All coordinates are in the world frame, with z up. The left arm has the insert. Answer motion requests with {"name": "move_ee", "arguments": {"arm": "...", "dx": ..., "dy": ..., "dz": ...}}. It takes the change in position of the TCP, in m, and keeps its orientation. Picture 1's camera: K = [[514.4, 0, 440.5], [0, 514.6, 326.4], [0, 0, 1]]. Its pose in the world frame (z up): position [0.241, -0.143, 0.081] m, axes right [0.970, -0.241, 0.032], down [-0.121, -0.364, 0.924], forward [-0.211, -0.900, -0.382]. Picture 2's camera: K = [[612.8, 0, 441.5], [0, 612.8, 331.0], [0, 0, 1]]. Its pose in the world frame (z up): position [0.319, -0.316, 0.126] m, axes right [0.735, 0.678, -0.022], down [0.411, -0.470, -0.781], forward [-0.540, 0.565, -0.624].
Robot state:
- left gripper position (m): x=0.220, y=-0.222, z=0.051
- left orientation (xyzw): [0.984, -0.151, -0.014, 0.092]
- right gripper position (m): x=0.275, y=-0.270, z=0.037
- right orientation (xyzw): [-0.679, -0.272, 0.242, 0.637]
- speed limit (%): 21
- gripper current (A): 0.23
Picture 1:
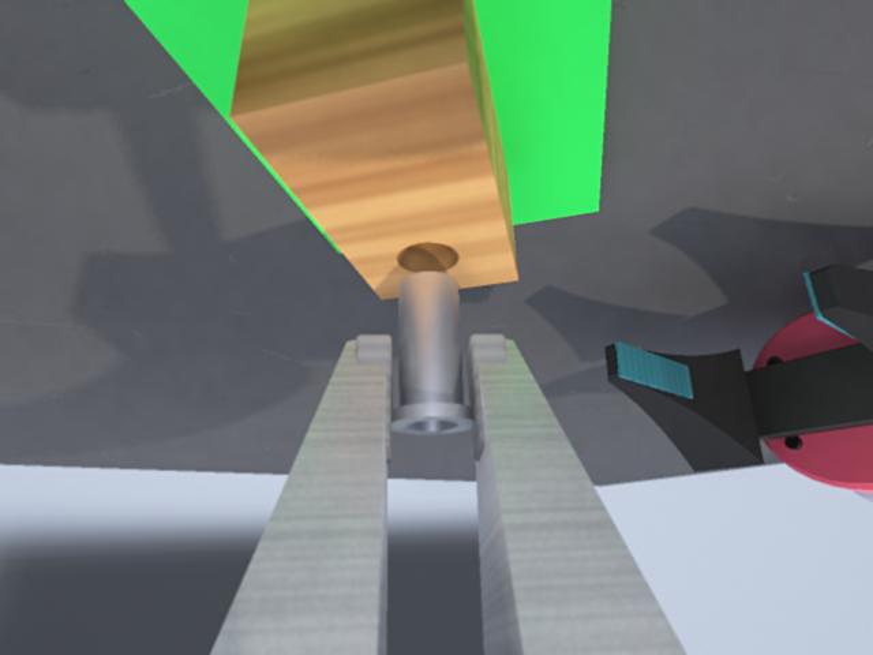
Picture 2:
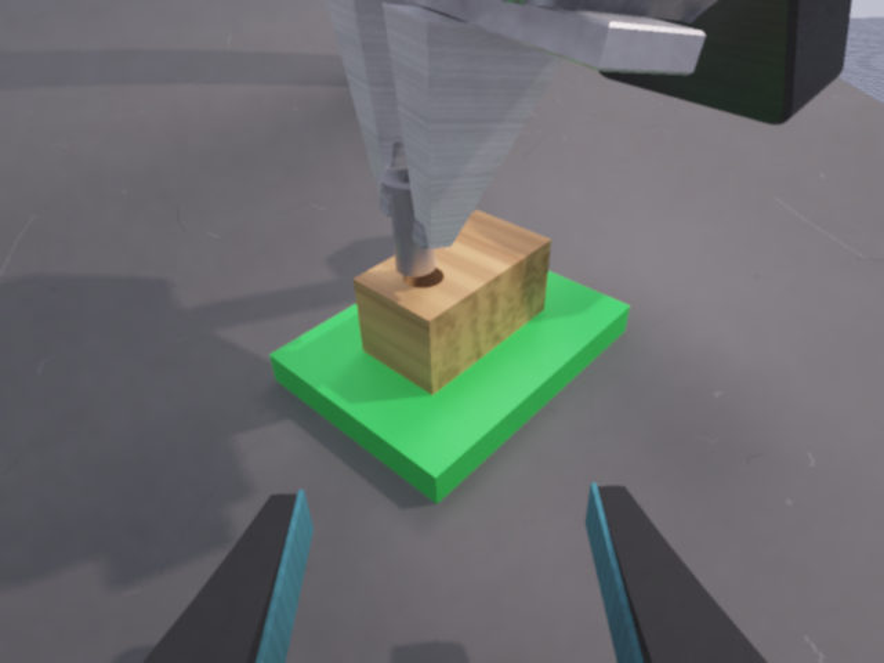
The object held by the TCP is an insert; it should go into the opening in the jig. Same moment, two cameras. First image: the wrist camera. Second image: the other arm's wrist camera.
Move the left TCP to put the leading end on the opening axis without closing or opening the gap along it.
{"name": "move_ee", "arguments": {"arm": "left", "dx": 0.001, "dy": 0.002, "dz": 0.000}}
